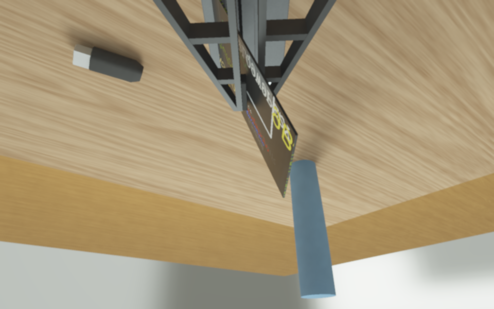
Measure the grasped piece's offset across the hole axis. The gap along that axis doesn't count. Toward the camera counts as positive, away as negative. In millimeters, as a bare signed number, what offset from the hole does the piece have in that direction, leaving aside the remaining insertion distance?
-6.7

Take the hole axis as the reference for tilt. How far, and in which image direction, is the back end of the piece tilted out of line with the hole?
21° to the right

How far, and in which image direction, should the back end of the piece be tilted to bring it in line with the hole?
21° to the left

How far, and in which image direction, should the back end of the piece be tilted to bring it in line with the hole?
21° to the left

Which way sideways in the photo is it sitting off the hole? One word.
left

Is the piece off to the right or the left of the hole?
It's off to the left.
